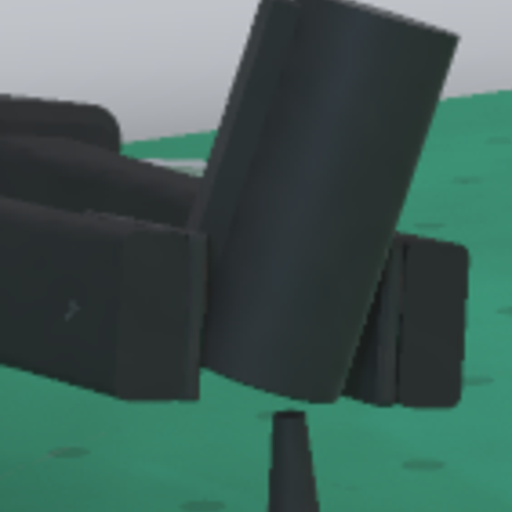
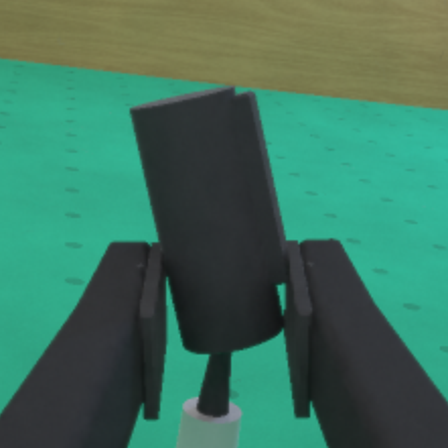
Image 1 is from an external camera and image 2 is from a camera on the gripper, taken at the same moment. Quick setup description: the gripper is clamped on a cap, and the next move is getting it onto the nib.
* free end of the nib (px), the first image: [289, 413]
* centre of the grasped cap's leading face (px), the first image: [256, 375]
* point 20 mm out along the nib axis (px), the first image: [278, 184]
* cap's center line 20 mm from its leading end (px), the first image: [329, 157]
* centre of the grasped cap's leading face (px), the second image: [234, 336]
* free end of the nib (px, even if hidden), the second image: [222, 345]
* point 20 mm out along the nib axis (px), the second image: [242, 208]
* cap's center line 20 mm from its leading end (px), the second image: [202, 195]
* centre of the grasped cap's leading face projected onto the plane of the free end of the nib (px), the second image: [231, 355]
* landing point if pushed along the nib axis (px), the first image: [258, 407]
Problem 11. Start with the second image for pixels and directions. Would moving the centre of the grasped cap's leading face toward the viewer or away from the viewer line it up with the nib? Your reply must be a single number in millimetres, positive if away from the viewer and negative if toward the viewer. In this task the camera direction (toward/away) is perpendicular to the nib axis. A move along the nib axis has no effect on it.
+3
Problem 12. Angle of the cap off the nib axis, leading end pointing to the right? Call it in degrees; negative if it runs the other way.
+20
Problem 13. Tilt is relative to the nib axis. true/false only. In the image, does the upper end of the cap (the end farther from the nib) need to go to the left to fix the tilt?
false
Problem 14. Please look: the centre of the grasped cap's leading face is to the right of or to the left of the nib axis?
right
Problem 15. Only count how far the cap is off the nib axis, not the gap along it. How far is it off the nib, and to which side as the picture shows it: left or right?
2 mm to the right
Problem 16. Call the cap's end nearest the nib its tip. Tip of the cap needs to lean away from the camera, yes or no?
Yes
